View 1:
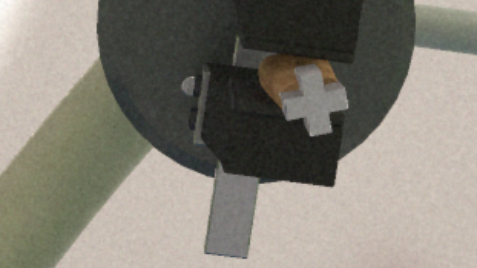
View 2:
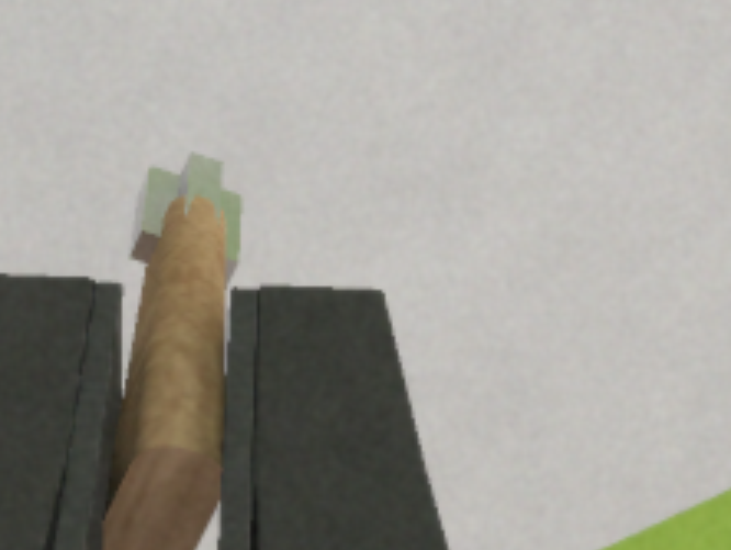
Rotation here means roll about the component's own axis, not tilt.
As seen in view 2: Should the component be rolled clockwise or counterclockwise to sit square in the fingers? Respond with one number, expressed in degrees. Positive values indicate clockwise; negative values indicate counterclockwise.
-19

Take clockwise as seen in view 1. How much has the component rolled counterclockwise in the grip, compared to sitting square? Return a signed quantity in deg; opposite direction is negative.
+19
